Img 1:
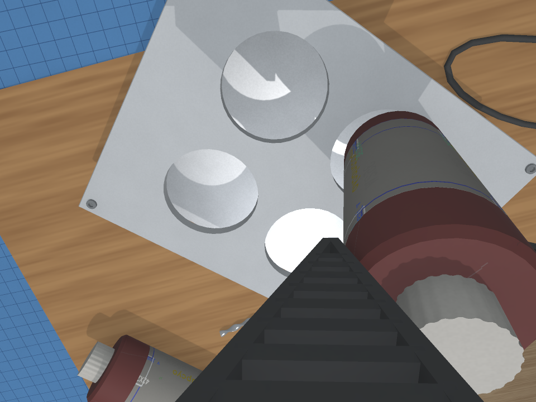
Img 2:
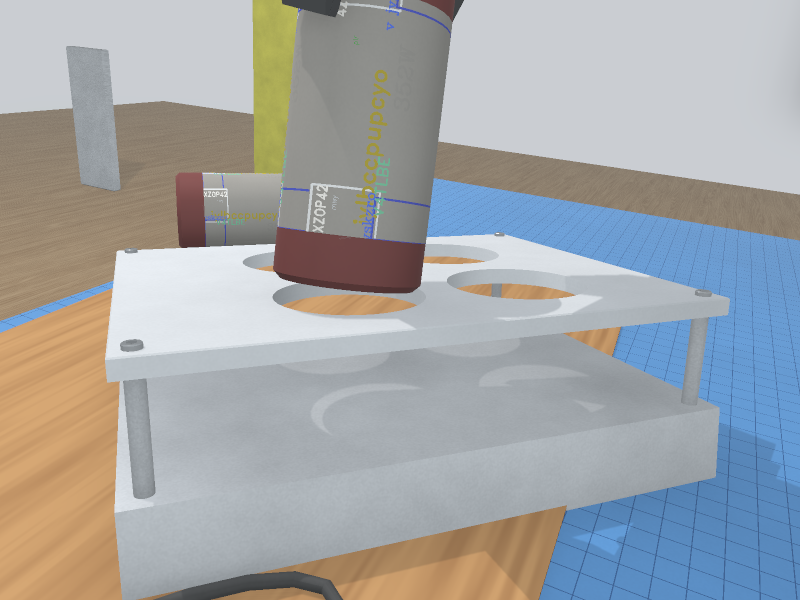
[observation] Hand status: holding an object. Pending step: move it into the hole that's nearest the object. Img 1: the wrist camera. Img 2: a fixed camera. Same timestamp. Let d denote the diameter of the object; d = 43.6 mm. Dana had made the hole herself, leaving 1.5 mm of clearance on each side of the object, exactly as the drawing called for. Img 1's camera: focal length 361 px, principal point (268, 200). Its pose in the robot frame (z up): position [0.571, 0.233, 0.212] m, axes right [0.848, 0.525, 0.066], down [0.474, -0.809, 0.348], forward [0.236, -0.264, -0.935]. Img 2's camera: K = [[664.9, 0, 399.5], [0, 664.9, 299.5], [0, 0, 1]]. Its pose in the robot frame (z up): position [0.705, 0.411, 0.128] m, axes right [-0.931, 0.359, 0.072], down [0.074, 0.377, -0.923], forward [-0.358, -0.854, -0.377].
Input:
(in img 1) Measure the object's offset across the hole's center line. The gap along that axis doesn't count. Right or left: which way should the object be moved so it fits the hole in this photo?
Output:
left
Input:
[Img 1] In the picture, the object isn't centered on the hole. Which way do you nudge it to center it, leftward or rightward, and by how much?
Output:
Leftward, 4.2 mm
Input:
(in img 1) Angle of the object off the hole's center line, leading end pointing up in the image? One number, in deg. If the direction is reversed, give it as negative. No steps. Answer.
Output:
0
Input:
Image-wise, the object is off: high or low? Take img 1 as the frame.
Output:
High
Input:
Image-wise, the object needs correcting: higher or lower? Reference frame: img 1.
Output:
Lower
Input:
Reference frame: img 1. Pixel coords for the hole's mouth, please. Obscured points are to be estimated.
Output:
(380, 159)
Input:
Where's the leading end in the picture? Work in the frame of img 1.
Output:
(393, 158)
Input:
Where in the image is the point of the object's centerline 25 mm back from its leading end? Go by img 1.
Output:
(400, 181)
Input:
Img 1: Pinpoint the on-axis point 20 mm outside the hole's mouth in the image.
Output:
(393, 176)
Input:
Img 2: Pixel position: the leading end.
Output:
(346, 283)
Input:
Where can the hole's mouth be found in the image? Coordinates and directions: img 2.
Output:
(349, 294)
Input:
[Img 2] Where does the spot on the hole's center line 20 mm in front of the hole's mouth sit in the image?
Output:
(349, 229)
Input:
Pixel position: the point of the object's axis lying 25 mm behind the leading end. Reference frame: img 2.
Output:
(356, 198)
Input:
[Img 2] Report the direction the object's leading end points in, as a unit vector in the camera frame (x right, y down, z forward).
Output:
[-0.12, 0.99, 0.11]
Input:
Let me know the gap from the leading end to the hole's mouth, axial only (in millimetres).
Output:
4.6
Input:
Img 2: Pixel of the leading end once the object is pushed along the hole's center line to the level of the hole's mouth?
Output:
(346, 298)
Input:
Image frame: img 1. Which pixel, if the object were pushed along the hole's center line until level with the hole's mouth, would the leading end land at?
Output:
(390, 154)
